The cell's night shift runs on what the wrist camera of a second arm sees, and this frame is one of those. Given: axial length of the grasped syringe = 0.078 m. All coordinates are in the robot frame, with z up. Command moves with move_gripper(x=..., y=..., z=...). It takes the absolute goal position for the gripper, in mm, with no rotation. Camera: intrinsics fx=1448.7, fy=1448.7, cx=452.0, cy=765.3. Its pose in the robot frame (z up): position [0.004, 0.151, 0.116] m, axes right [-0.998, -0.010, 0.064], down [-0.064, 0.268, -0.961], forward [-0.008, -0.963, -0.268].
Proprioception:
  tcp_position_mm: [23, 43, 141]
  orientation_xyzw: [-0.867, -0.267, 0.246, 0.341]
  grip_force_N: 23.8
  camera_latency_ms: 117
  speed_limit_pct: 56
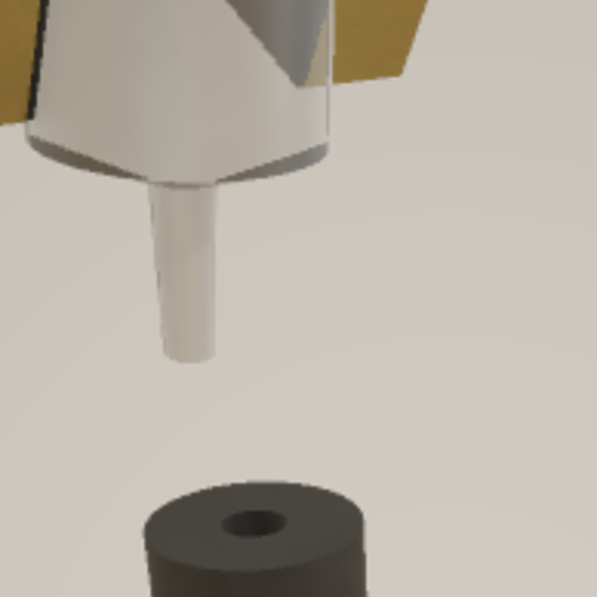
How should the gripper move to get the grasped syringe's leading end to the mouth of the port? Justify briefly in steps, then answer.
Now at [23, 43, 141]
Move by [-5, -7, -14]
x: 23 - 5 = 18
y: 43 - 7 = 36
z: 141 - 14 = 127
Final answer: move_gripper(x=18, y=36, z=127)

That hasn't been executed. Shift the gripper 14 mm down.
move_gripper(x=23, y=43, z=127)
